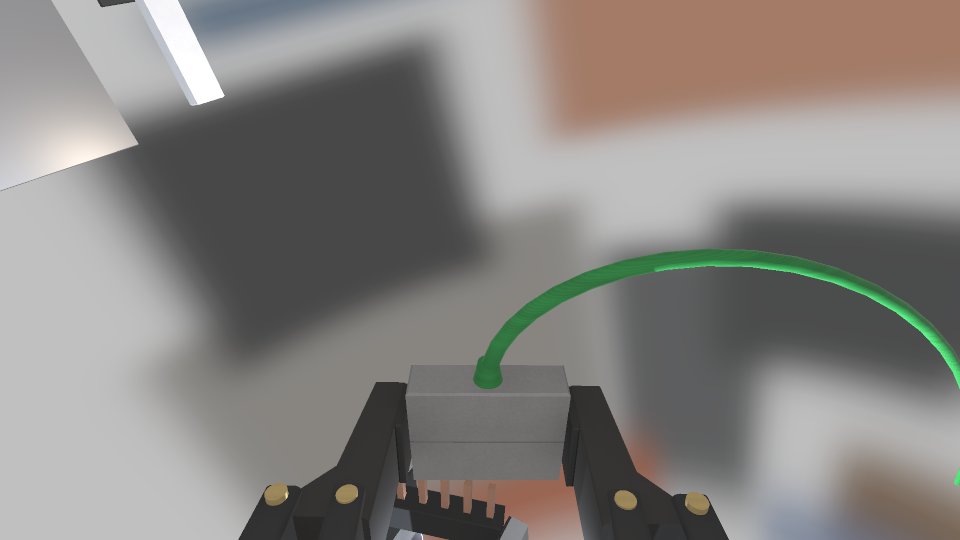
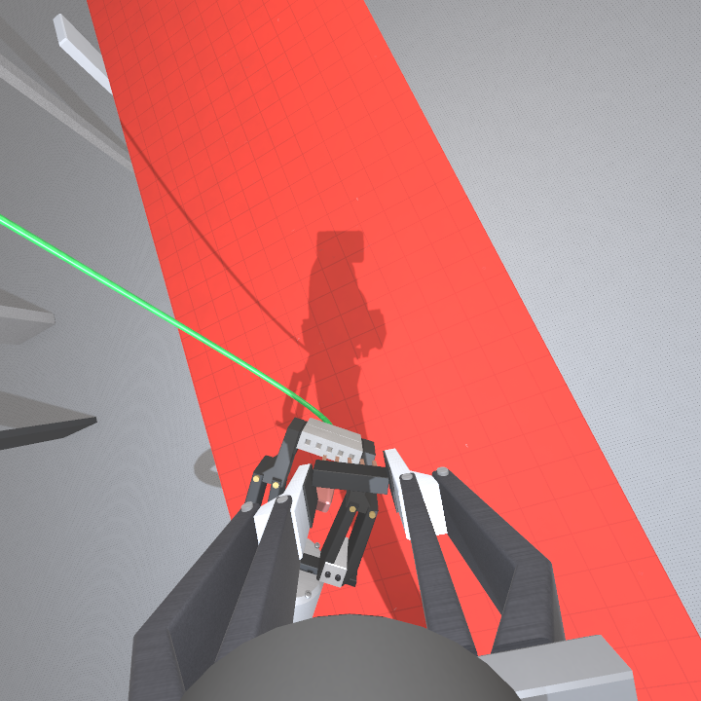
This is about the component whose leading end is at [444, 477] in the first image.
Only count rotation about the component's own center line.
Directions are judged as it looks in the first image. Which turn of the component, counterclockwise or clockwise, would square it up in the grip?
clockwise
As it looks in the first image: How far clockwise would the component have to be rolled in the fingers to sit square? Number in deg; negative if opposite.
17.1
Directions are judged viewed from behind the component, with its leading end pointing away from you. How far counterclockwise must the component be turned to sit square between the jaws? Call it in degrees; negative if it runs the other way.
17.1
